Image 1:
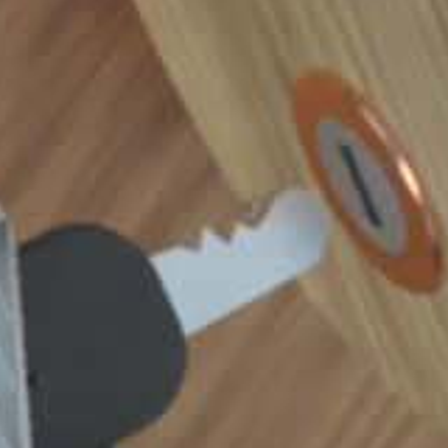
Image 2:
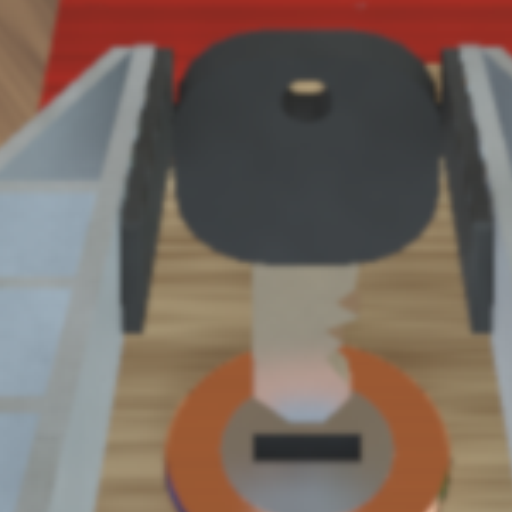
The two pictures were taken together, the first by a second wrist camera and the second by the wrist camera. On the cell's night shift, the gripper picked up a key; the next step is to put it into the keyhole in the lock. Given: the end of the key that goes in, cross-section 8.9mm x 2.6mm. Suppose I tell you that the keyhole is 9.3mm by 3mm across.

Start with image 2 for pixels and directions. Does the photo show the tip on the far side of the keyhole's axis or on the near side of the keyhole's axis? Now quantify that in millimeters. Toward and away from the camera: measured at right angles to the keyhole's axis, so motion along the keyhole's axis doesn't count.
far side, 0.2 mm
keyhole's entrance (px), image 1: (360,185)
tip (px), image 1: (322,205)
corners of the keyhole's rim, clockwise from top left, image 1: (335,141), (349,145), (384,229), (370,223)
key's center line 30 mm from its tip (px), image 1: (54,352)
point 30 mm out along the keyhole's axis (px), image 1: (94,330)
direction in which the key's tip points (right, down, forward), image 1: [0.88, -0.44, 0.20]
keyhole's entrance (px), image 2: (307,447)
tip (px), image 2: (307,410)
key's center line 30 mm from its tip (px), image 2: (307,134)
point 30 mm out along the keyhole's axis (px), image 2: (307,178)
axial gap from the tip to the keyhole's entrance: 4.4 mm
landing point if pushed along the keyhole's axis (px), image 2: (307,446)
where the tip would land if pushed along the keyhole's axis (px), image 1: (359,184)
